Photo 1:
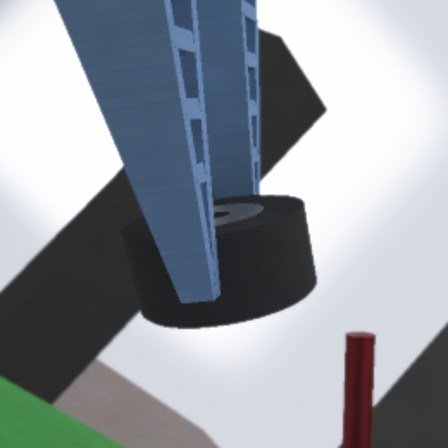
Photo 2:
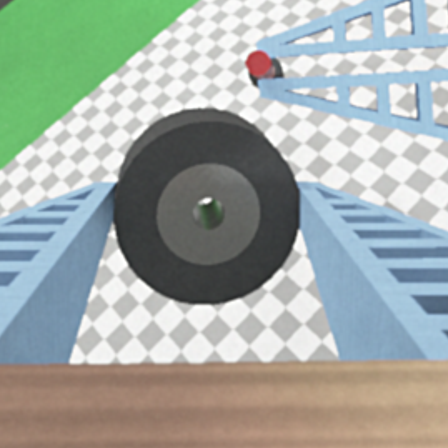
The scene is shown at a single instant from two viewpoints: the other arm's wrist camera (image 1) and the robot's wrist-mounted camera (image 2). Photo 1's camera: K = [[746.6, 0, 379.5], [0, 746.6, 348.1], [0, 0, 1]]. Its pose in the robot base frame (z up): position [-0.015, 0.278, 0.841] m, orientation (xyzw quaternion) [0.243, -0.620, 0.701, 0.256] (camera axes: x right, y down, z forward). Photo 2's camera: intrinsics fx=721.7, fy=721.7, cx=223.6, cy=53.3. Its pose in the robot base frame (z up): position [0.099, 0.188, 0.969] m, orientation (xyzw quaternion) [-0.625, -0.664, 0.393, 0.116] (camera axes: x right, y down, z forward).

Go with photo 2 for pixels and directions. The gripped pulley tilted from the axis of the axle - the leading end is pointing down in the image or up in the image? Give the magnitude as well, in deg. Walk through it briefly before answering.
Leading end at [201, 189]
10 mm back along its center line: [205, 203]
If it were straight, that would be at [195, 195]
The difference has a component of 7.6 px down in the image
At about 4.94 px/mm, that's 7.6 / 4.94 = 1.5 mm
Its rear end leans asin(1.5 / 10) = 9° that way, so its leading end points up in the image
Answer: 9 degrees up

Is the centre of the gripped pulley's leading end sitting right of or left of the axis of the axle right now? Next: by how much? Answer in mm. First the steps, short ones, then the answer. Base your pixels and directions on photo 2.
Leading end at [201, 189], axle at [257, 62]
Gap along the axis ≈ 4.5 mm
Pushed straight on, it lands at [203, 187]
Its miss has a component of 54.0 px left
Scale that way ≈ 4.43 px/mm
Offset = 54.0 / 4.43 = 12.2 mm
Answer: 12.2 mm left

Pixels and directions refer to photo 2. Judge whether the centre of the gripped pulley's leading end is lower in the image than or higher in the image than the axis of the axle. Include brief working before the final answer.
Leading end at [201, 189], axle at [257, 62]
Gap along the axis ≈ 4.5 mm
Pushed straight on, it lands at [203, 187]
Its miss has a component of 124.8 px down in the image
Scale that way ≈ 4.46 px/mm
Offset = 124.8 / 4.46 = 28.0 mm
Answer: lower

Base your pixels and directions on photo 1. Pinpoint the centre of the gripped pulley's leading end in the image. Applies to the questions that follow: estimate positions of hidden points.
[231, 297]

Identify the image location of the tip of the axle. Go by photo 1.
[360, 334]

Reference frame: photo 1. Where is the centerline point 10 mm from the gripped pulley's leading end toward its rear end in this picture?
[221, 251]

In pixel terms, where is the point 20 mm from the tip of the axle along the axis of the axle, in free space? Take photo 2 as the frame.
[253, 57]

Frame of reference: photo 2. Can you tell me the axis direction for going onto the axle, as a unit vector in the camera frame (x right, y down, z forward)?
[0.09, 0.06, 0.99]

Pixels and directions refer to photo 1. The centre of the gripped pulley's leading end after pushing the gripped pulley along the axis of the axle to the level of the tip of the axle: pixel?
[231, 318]

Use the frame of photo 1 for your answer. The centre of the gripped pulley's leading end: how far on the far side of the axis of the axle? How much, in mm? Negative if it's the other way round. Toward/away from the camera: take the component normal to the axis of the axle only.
15.8
